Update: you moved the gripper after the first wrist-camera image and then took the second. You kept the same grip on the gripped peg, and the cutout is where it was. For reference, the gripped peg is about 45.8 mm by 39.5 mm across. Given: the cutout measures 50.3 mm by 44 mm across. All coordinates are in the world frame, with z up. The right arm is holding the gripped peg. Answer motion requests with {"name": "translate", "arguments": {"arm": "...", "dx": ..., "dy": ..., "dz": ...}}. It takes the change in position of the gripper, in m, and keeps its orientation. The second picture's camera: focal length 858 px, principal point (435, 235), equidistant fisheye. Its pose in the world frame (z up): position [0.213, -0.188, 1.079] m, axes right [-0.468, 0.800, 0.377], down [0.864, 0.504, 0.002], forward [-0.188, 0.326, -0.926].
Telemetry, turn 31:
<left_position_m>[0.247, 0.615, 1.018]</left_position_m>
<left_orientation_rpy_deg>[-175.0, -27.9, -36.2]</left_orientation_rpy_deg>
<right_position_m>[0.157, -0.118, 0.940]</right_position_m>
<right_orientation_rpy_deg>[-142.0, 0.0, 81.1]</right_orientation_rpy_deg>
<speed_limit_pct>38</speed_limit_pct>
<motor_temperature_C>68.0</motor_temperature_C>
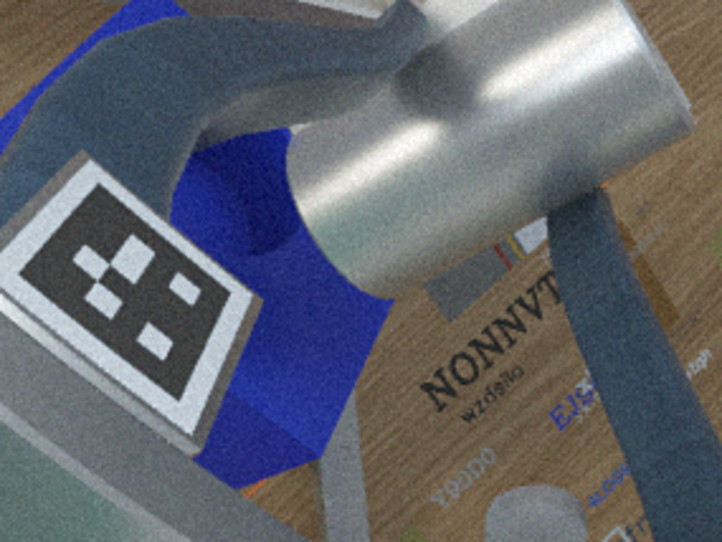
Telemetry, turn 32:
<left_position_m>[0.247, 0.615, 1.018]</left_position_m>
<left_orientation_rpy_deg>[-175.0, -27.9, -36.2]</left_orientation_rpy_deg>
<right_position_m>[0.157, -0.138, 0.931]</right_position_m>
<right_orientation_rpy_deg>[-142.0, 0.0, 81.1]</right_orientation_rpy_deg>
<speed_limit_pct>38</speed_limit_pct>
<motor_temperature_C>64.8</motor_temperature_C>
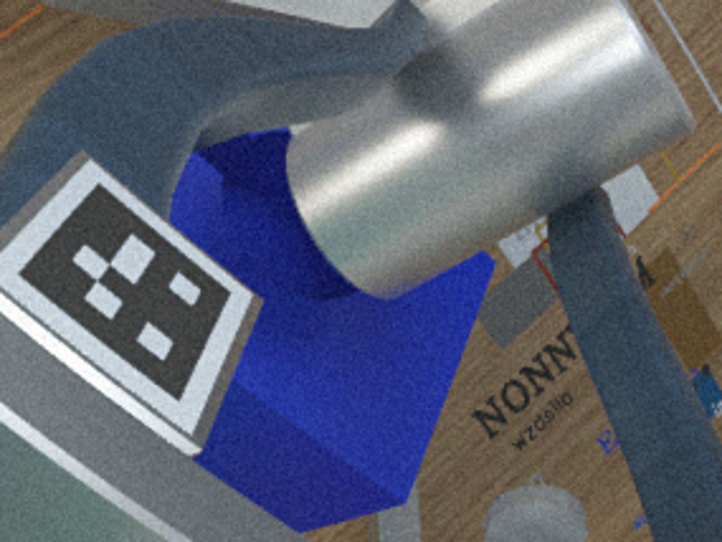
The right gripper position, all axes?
[0.157, -0.138, 0.931]
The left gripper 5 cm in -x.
{"name": "translate", "arguments": {"arm": "left", "dx": -0.050, "dy": 0.000, "dz": 0.000}}
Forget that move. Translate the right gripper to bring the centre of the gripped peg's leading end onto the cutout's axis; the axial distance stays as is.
{"name": "translate", "arguments": {"arm": "right", "dx": -0.012, "dy": 0.000, "dz": -0.008}}
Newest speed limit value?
38%
